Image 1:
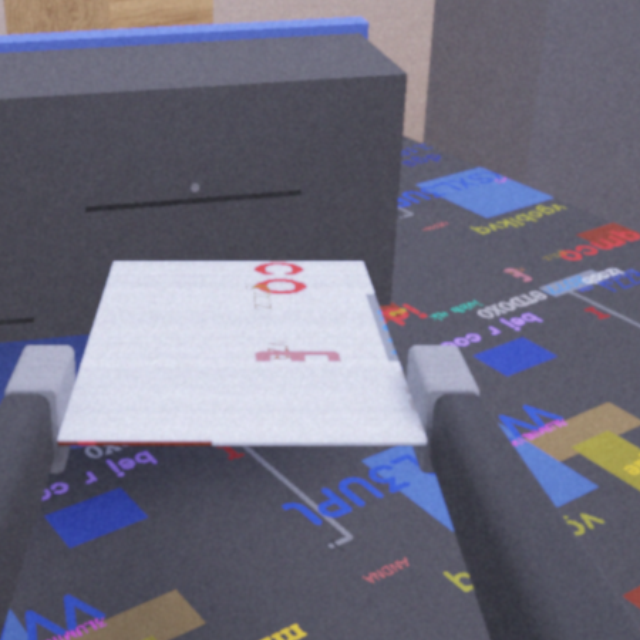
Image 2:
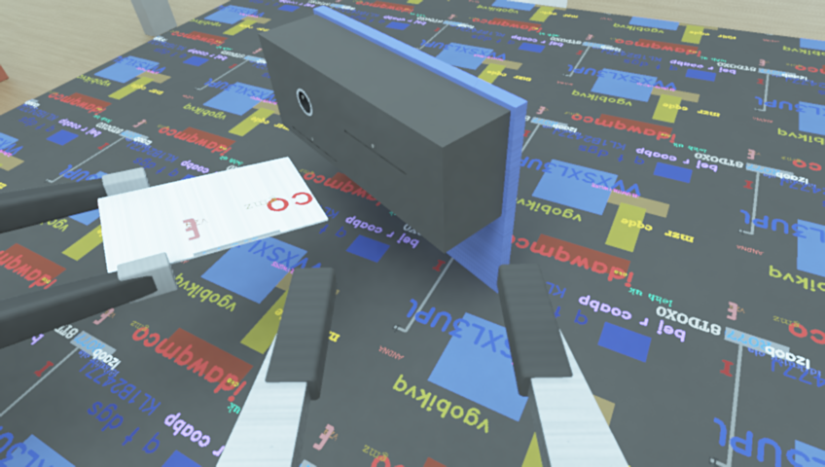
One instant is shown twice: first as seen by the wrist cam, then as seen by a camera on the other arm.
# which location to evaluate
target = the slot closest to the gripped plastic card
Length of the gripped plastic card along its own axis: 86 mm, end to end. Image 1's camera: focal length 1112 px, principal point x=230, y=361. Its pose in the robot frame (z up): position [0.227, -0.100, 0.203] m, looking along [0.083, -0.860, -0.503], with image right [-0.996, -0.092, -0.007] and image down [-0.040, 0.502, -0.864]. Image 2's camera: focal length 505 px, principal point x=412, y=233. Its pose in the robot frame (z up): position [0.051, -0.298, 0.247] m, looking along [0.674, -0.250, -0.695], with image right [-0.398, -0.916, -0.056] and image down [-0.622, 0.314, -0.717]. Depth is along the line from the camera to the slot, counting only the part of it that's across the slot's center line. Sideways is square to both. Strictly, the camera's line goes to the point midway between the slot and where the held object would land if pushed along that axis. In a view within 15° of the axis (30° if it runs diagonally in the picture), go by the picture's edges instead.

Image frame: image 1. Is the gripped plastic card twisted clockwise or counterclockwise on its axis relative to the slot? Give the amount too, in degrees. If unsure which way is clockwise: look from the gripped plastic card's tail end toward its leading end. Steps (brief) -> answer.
Across its leading end, its midline runs from x=120, y=263 to x=356, y=263
Matched to the slot, that would run from x=120, y=265 to x=356, y=261
So it's rolled about 1° clockwise
=> clockwise, 1°
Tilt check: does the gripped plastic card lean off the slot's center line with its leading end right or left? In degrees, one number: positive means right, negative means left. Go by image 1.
+7
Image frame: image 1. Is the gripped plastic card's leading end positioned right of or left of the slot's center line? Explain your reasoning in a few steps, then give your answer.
Leading end at x=238, y=263, slot at x=195, y=201
Gap along the axis ≈ 41.5 mm
Pushed straight in, it lands at x=206, y=193
Its miss has a component of 13.3 px right
Scale that way ≈ 4.01 px/mm
Offset = 13.3 / 4.01 = 3.3 mm
=> right
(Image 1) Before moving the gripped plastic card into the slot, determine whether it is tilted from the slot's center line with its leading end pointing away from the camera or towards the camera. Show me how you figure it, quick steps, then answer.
Leading end at x=238, y=263
50 mm back along its center line: x=240, y=350
If it were straight, that would be at x=291, y=380
The difference has a component of 44.3 px towards the camera
At about 4.74 px/mm, that's 44.3 / 4.74 = 9.3 mm
Its tail end leans asin(9.3 / 50) = 11° that way, so its leading end points away from the camera
=> away
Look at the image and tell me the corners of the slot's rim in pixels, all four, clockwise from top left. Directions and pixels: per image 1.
x=88, y=206, x=298, y=190, x=298, y=195, x=88, y=212
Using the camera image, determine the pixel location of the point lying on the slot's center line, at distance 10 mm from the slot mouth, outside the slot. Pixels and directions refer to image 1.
x=201, y=216
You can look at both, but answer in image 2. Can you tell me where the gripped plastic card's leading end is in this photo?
x=306, y=186
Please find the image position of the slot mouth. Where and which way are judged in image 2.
x=373, y=151
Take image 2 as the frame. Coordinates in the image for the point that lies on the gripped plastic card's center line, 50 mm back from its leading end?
x=196, y=213
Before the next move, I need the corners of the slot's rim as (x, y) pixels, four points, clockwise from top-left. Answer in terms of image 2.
x=345, y=129, x=406, y=173, x=406, y=175, x=345, y=132
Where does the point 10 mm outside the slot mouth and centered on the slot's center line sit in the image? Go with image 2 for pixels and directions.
x=358, y=159
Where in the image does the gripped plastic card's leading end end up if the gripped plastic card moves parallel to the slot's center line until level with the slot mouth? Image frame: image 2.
x=376, y=151
